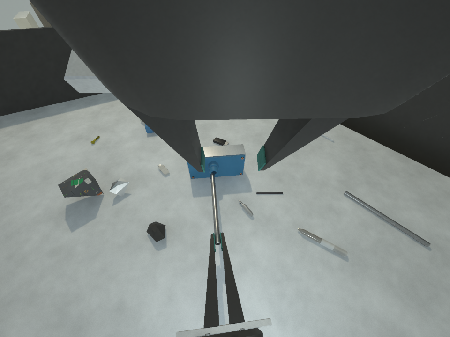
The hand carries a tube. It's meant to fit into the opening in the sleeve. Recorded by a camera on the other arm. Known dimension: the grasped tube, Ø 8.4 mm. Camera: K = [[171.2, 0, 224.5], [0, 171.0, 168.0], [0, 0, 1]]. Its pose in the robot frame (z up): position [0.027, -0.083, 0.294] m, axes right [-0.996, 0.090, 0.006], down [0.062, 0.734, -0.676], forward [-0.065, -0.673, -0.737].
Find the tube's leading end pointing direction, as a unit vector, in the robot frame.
[0.02, -1.00, -0.06]
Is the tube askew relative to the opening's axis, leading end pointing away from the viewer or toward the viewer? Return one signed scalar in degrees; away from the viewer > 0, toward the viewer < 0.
3
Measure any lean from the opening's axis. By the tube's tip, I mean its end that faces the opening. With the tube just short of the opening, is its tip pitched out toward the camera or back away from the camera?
Back away from the camera
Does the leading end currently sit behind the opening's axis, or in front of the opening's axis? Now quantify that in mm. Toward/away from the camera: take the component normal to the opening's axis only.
Can't tell exactly from this view: probably between 1 mm behind and 14 mm behind. I'd look again from closer, or from another side.
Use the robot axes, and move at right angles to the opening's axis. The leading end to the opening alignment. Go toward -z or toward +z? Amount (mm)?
Can't tell exactly from this view: probably between 3 mm -z and 10 mm +z. I'd look again from closer, or from another side.
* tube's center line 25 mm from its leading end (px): (213, 184)
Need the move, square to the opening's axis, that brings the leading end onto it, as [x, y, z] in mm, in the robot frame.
[-3.3, -0.1, 4.1]
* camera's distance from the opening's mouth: 33.7 cm
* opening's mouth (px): (213, 172)
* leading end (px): (212, 174)
